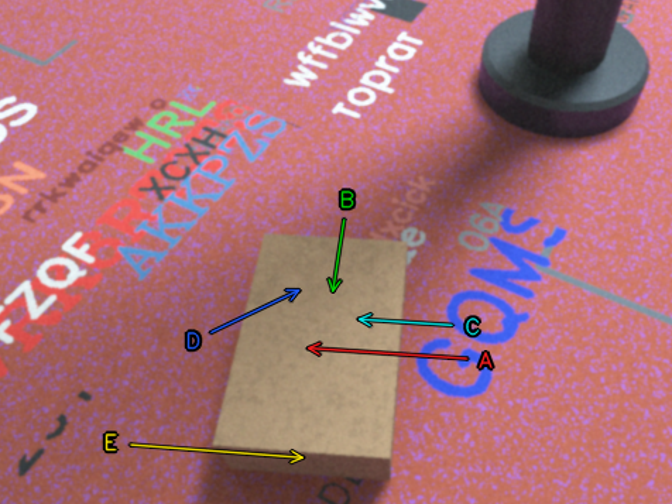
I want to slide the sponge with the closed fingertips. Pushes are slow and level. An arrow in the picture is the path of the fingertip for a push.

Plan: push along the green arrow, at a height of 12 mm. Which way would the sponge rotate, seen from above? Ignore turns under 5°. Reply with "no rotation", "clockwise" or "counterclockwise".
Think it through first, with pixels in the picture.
The push goes from (344, 219) to (332, 291).
In the picture, it goes mostly down.
The center of mass is at (323, 349).
The push's line passes through the center of mass.
Pushing down, through the center of mass, slides it with almost no turn.
Answer: no rotation
